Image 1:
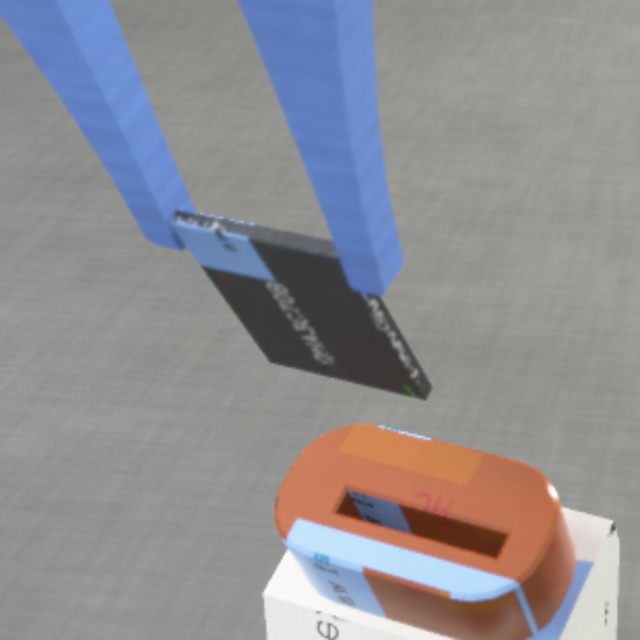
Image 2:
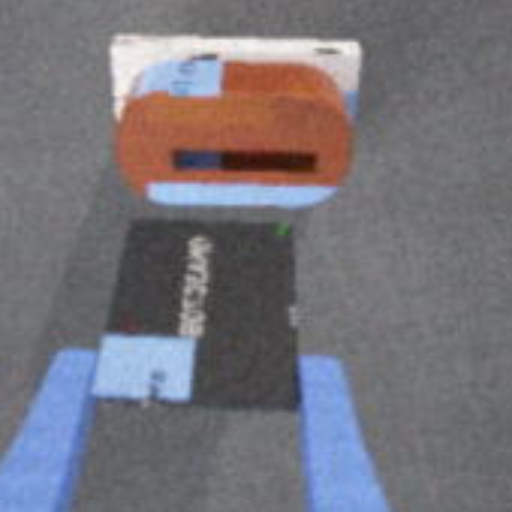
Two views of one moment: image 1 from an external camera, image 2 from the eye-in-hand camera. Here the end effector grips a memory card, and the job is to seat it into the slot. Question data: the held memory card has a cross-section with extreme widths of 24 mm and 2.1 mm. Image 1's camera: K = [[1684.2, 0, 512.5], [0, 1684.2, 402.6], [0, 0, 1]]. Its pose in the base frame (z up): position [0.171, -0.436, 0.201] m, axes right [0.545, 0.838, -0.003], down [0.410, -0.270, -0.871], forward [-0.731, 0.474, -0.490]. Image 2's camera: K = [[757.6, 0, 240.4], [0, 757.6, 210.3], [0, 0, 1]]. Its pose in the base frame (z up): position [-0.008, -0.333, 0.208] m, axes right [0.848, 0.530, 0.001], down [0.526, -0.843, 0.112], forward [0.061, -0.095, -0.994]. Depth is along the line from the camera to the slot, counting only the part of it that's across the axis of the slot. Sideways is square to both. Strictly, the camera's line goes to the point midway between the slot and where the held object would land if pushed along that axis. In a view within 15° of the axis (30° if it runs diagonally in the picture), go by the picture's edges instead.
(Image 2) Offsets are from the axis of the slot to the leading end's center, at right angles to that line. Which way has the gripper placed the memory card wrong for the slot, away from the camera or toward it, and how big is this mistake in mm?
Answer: Toward the camera, 4.3 mm.

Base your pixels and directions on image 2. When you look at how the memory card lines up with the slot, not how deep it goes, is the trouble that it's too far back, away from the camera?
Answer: No

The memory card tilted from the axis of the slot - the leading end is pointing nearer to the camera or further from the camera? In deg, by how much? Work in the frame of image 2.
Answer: 6 degrees nearer

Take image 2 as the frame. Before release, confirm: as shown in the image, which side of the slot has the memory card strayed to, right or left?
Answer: Left

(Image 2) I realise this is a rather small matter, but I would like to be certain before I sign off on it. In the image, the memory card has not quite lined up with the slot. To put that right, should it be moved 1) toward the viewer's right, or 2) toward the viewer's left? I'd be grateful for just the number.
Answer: 1

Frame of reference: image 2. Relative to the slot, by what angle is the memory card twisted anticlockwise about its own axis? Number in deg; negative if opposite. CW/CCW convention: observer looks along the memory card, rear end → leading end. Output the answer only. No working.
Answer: 0
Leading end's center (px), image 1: (350, 375)
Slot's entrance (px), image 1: (419, 521)
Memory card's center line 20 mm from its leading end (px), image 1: (294, 290)
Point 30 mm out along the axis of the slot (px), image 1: (362, 396)
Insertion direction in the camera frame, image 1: [0.20, 0.58, 0.79]
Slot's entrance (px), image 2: (245, 162)
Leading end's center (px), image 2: (211, 225)
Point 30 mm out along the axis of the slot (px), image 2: (244, 262)
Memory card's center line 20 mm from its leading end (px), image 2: (202, 326)
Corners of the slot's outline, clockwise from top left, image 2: (173, 150), (318, 154), (316, 174), (174, 171)
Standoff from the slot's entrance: 27.1 mm
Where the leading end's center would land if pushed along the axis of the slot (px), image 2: (218, 140)
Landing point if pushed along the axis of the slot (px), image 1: (402, 487)

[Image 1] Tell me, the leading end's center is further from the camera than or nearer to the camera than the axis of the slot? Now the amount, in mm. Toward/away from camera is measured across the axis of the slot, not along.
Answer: 6.7 mm further

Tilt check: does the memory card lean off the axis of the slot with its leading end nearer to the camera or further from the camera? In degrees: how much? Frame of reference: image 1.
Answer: 4 degrees further

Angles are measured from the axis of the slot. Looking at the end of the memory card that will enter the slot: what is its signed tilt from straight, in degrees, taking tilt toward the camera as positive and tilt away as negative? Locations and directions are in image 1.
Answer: -4°
